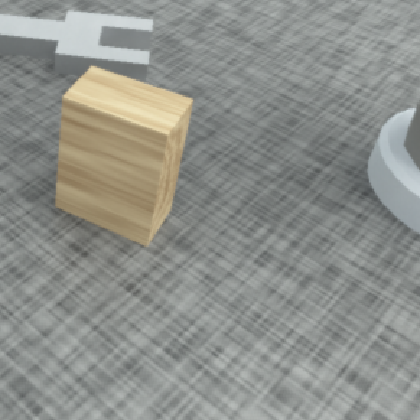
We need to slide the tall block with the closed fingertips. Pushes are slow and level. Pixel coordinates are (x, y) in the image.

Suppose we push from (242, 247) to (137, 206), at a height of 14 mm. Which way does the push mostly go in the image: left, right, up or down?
left

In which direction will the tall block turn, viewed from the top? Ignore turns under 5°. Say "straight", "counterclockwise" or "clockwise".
clockwise
